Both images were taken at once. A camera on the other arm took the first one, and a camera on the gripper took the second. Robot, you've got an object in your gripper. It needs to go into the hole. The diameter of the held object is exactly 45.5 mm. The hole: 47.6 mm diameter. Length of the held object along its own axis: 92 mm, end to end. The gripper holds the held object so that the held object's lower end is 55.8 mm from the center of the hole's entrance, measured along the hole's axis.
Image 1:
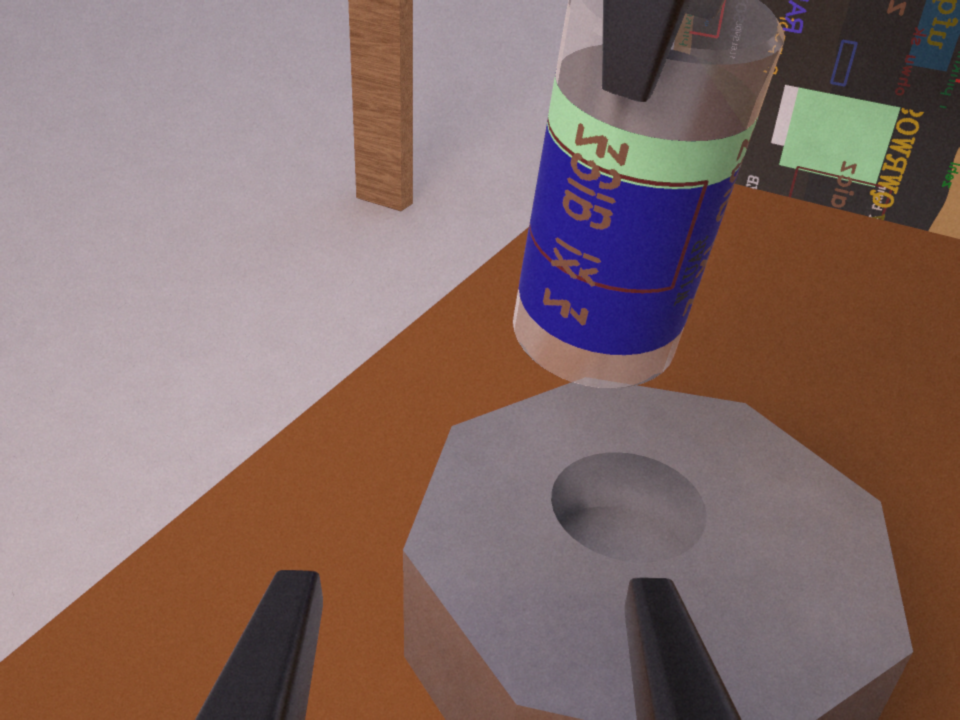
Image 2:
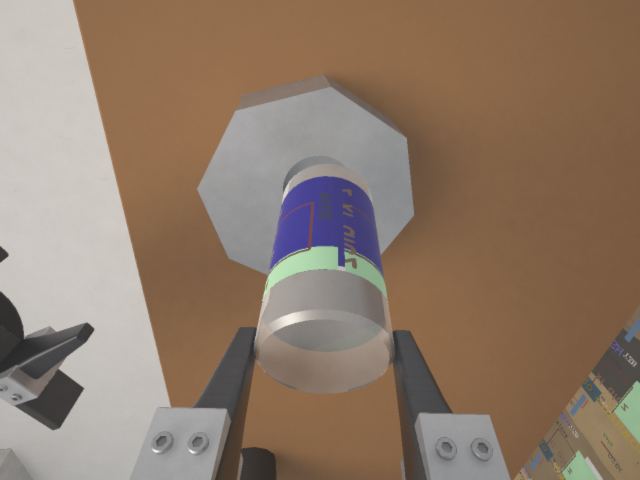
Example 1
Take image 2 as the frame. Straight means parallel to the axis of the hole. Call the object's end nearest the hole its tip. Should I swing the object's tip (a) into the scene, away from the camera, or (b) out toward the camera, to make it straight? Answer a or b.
a
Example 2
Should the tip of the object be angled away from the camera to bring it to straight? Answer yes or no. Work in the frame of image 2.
yes
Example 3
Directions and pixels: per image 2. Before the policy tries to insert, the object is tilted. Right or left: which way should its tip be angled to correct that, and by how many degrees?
Left, 6.8 degrees
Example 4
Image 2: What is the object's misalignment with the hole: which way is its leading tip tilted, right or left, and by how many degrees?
Right, 6.8 degrees
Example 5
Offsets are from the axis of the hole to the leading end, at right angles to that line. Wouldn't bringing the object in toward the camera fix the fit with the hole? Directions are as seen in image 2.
No
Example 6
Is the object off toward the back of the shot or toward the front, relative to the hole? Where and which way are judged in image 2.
Toward the front
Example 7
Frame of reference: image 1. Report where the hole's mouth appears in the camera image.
(628, 503)
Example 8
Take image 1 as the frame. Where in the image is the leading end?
(593, 335)
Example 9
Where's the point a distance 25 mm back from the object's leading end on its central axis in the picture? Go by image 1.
(611, 263)
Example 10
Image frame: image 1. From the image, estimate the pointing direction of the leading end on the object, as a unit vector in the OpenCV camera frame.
[-0.10, 0.72, 0.68]
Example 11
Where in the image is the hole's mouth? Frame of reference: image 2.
(318, 189)
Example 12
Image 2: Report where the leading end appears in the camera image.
(327, 202)
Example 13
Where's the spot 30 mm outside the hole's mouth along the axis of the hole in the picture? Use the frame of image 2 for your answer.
(322, 210)
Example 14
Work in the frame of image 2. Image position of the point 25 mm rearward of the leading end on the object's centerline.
(326, 231)
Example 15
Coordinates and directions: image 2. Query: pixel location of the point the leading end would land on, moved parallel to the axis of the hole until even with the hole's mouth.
(319, 163)
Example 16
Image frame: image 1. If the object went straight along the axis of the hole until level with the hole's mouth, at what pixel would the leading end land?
(572, 482)
